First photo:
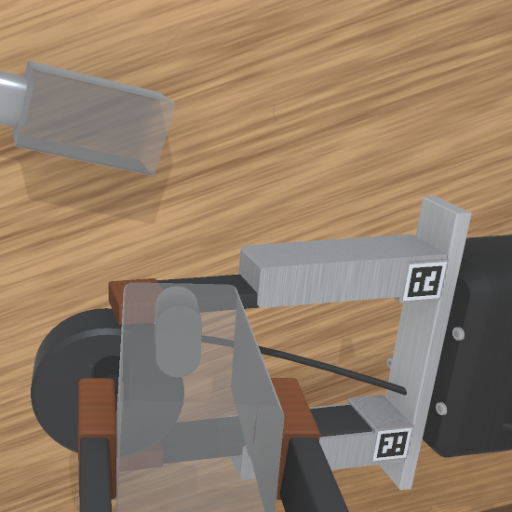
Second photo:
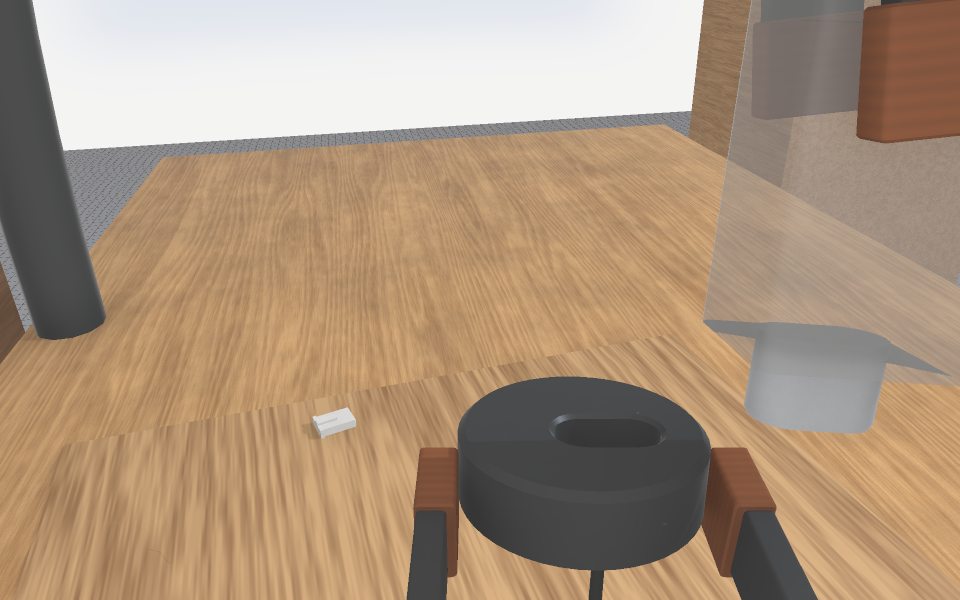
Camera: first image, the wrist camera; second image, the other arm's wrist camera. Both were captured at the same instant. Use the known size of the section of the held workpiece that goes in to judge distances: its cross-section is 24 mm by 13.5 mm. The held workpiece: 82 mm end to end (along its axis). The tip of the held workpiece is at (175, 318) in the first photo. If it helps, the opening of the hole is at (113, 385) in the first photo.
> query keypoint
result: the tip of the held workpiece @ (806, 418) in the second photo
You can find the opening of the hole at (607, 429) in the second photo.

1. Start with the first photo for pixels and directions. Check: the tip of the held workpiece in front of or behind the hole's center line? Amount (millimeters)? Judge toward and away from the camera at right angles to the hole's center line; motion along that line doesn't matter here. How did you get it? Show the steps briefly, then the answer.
The first photo: tip at (175, 318), hole at (113, 385)
The second photo: tip at (806, 418), hole at (607, 429)
Let g be the gap along the axis, d the offset away from the first photo's camera, and s the offset to the right in the first photo
s ≈ 24.9 mm
In the first photo it looks -20.3 mm out along the axis: 0.56 g + 0.83 d - 0.07 s = -20.3
In the second photo it looks 5.8 mm out along the axis: 0.88 g - 0.16 d - 0.44 s = 5.8
Solving: g = 13.3 mm, d = -31.4 mm
So: in front, 31.4 mm
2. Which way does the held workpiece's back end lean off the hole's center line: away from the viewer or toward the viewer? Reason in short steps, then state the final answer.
If it were straight, the held workpiece would be seen about 29° from end-on
It's seen about 24° from end-on
Its back end leans 29 - 24 = 5° toward the viewer, so its tip points away from the viewer
So: toward
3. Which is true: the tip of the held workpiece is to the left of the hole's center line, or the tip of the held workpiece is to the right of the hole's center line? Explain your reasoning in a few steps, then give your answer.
Tip at (175, 318), hole at (113, 385)
Gap along the axis ≈ 13.3 mm
Pushed straight in, it lands at (171, 300)
Its miss has a component of 70.0 px to the right
Scale that way ≈ 2.81 px/mm
Offset = 70.0 / 2.81 = 24.9 mm
So: right
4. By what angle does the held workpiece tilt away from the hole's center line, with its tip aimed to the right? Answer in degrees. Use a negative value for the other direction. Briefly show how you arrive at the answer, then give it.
Tip at (175, 318)
50 mm back along its center line: (186, 398)
If it were straight, that would be at (199, 410)
The difference has a component of 12.1 px to the left
At about 3.9 px/mm, that's 12.1 / 3.9 = 3.1 mm
Its back end leans asin(3.1 / 50) = 4° that way, so its tip points to the right
So: 4
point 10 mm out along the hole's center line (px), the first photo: (114, 401)
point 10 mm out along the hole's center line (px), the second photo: (610, 389)
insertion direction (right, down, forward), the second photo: [0.00, 0.95, 0.32]
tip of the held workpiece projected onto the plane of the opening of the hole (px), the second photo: (796, 477)
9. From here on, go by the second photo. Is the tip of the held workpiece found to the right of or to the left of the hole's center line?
right
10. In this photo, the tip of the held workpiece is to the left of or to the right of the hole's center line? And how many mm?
right, 39.2 mm
